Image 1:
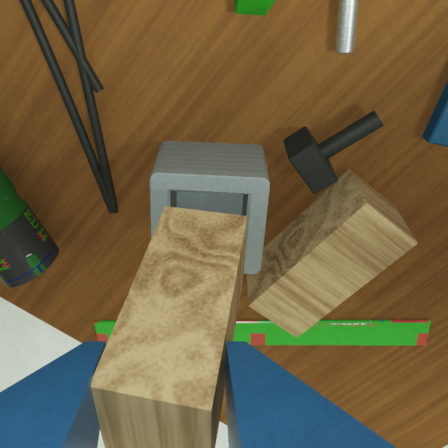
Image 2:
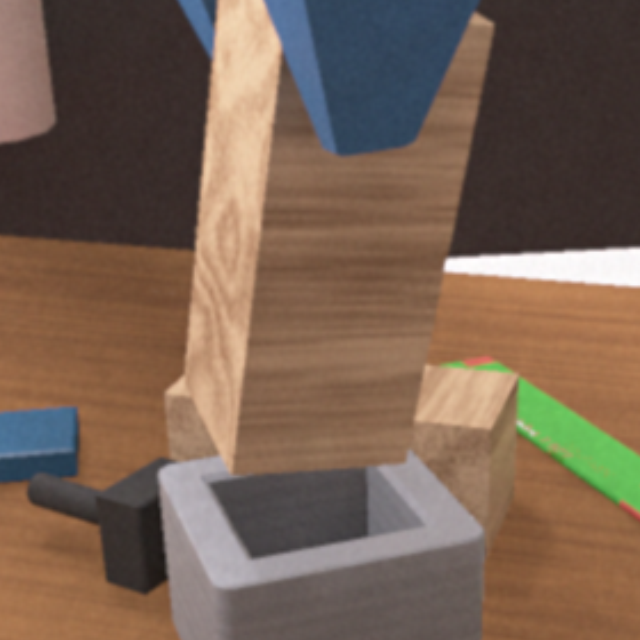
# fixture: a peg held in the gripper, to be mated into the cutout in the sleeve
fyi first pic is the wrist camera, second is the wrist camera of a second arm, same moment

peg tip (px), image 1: [205, 241]
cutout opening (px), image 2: [314, 498]

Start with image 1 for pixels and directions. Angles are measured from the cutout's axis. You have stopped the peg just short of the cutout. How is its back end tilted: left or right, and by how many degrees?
Left, 8°
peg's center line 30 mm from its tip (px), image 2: [319, 232]
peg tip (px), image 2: [292, 422]
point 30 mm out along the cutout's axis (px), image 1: [204, 282]

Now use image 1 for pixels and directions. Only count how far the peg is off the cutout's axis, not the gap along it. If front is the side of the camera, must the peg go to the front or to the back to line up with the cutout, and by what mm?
To the back, 3.0 mm.

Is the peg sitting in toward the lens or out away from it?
in
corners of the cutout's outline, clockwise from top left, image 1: [170, 192], [248, 195], [242, 259], [170, 255]
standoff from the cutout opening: 13.5 mm

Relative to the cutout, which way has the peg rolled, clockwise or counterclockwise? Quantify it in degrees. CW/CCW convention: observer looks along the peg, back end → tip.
counterclockwise, 1°
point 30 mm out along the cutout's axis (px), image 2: [306, 313]
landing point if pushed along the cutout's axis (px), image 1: [207, 219]
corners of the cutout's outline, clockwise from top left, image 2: [207, 476], [366, 449], [428, 522], [252, 556]
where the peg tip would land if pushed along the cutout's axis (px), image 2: [296, 502]

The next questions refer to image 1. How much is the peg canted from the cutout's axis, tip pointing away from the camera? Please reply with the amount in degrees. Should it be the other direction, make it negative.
-8

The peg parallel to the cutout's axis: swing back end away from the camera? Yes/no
no
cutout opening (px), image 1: [207, 226]

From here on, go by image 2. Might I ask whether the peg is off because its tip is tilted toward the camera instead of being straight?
No

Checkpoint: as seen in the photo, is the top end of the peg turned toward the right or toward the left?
right
